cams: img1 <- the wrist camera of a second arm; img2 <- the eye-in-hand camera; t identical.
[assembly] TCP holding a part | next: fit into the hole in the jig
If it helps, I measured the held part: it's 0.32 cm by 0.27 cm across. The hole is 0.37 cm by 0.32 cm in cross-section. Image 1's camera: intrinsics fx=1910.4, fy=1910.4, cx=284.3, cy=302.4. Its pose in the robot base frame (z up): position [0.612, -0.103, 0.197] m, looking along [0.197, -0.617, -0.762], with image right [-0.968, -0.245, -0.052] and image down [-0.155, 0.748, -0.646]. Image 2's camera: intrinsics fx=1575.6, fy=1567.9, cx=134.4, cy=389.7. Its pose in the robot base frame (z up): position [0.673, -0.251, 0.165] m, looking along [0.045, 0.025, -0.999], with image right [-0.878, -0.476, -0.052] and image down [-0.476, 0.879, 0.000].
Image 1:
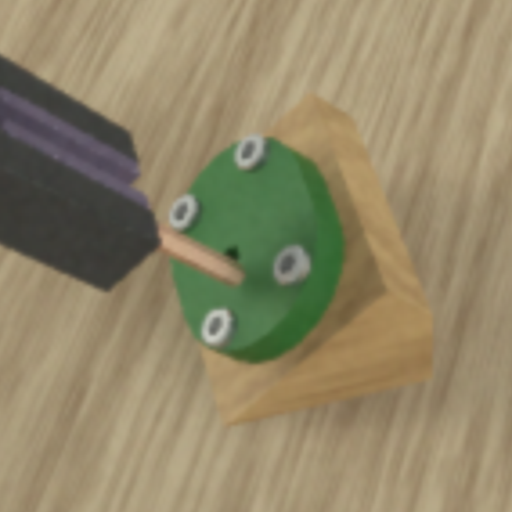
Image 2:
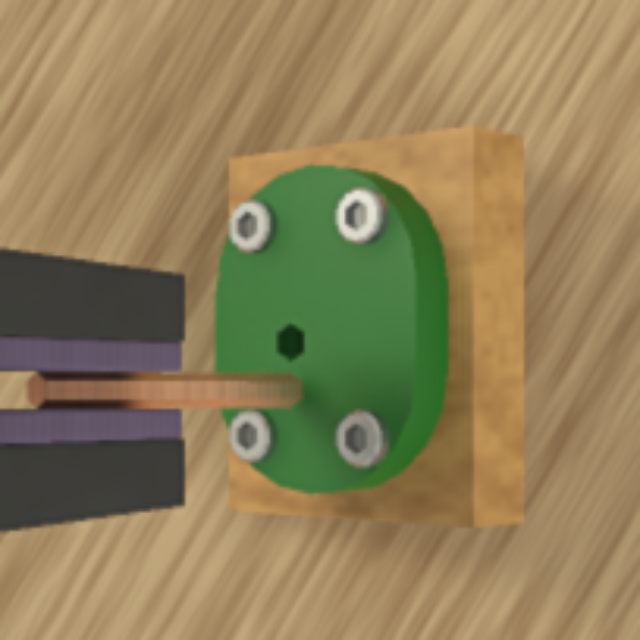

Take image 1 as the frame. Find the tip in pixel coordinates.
[237, 276]

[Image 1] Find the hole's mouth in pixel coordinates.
[229, 259]

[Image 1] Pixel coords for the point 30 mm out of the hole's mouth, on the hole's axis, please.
[55, 170]

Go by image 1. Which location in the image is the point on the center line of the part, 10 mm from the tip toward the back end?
[182, 248]

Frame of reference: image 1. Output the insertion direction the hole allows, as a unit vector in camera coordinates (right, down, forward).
[0.68, 0.34, 0.65]

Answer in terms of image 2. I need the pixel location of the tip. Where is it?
[292, 390]

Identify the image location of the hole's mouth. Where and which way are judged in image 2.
[290, 342]

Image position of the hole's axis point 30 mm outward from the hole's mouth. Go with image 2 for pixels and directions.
[64, 334]

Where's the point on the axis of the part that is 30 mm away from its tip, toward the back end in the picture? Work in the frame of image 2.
[63, 390]

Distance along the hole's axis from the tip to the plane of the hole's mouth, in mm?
1 mm

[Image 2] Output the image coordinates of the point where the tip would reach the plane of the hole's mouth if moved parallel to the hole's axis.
[300, 390]

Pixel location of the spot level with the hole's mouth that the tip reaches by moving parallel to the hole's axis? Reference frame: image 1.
[244, 279]

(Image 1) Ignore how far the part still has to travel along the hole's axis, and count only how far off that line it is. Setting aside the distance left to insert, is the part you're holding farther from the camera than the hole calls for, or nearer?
Nearer

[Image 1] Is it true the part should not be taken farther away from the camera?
No

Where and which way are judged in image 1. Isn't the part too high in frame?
No

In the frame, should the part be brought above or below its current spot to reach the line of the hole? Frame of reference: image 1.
Above

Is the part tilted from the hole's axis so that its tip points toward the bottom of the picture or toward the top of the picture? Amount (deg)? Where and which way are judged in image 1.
0 deg
